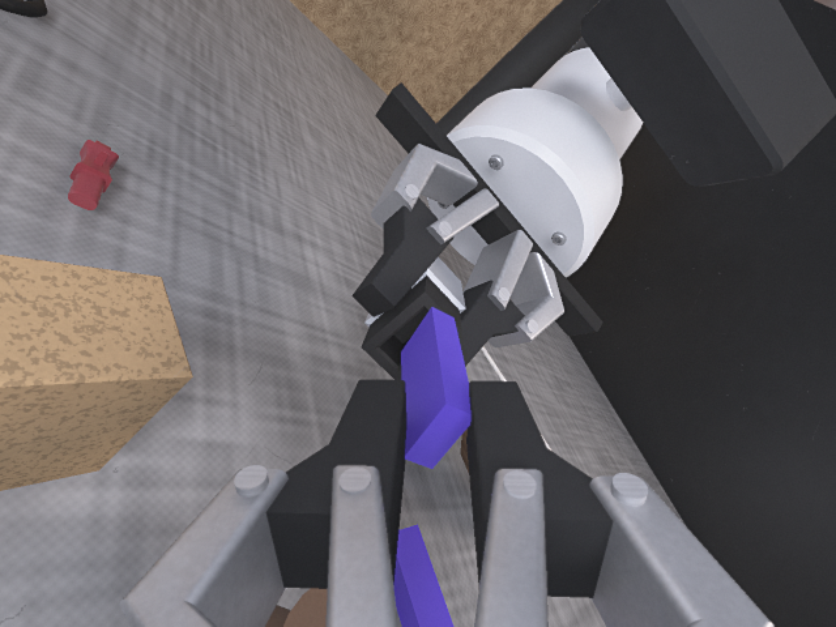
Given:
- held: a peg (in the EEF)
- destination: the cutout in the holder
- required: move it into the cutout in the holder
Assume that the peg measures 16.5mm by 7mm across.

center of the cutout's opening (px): (410,339)
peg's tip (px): (427,335)
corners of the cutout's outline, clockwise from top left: (378,348), (424,309), (443,330), (398,367)
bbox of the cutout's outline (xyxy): [378, 309, 443, 367]
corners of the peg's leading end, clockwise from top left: (431,306), (454,317), (422,361), (401,352)
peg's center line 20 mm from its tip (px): (432,382)
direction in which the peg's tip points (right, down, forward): [-0.04, -0.50, 0.86]
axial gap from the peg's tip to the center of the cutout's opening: 4.8 mm
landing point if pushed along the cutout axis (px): (427,328)
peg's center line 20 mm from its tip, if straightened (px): (424,369)
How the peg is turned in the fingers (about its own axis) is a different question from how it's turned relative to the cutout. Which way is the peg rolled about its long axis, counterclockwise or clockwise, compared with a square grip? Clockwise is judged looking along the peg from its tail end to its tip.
clockwise
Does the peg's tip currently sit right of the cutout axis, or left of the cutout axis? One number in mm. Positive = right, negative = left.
4.4
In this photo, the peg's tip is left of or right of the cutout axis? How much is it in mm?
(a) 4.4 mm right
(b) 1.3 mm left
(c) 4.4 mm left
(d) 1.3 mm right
a
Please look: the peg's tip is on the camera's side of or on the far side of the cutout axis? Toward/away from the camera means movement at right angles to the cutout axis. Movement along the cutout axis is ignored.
camera's side
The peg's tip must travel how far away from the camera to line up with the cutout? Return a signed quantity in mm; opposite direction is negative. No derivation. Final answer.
3.8
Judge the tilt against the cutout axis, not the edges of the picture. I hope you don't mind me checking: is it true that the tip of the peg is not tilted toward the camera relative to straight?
No
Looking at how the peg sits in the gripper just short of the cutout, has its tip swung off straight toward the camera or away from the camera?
Its tip has swung 9° toward the camera.
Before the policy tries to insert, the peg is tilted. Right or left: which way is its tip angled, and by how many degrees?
Left, 6 degrees
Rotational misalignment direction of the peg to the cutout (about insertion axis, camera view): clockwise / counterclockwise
counterclockwise
